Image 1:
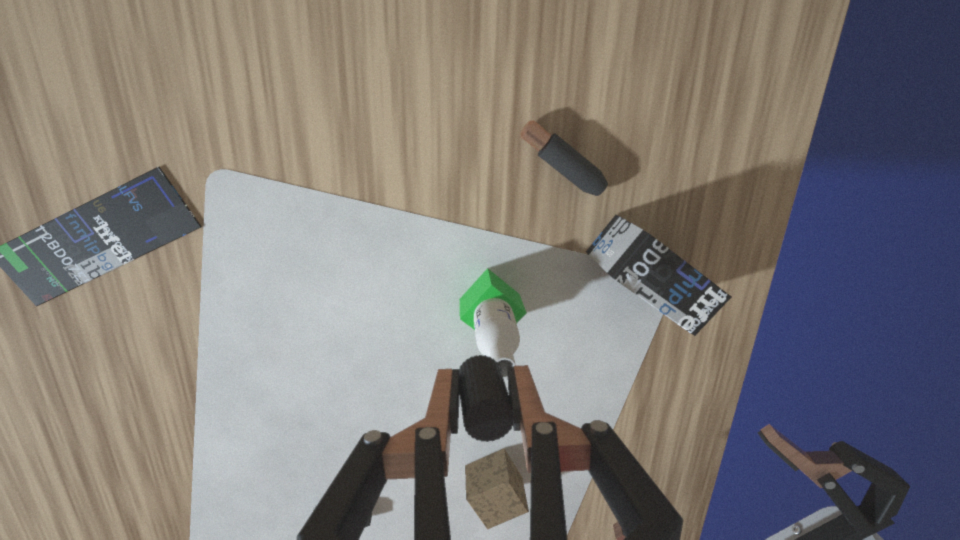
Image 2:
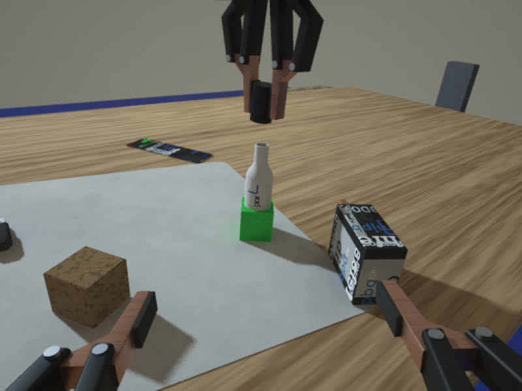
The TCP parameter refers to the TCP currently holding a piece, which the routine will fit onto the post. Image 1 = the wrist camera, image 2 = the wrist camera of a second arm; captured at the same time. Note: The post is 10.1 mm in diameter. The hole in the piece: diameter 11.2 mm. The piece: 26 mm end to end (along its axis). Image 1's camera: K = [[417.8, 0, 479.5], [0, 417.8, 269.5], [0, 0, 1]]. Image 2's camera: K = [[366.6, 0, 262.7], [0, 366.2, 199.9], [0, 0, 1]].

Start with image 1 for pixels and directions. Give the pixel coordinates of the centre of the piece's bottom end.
(479, 374)

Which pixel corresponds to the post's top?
(504, 368)

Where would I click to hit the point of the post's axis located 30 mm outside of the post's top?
(514, 417)

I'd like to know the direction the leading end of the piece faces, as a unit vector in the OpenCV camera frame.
[-0.12, -0.33, 0.94]

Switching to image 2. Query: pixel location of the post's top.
(262, 144)

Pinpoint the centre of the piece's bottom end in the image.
(260, 120)

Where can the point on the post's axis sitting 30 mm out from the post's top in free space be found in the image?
(265, 102)

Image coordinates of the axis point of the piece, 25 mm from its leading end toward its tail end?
(265, 85)

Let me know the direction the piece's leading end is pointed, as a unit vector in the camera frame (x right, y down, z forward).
[-0.12, 0.86, 0.49]

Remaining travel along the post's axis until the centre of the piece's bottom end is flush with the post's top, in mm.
14.2 mm

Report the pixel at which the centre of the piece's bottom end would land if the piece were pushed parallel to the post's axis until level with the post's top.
(259, 139)

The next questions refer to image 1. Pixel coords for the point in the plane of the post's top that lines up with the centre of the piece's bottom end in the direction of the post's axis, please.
(477, 354)

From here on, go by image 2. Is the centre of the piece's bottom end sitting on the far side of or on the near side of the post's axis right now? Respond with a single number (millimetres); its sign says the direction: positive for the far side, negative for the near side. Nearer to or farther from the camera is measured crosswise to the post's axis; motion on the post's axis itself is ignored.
12.9

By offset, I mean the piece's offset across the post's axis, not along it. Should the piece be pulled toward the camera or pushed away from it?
pulled

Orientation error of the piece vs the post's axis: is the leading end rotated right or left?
left

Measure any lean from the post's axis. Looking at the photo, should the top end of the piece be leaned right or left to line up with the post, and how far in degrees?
Left, 3°

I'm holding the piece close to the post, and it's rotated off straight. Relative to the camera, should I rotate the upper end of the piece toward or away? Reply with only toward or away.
away

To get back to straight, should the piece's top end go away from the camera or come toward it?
Away
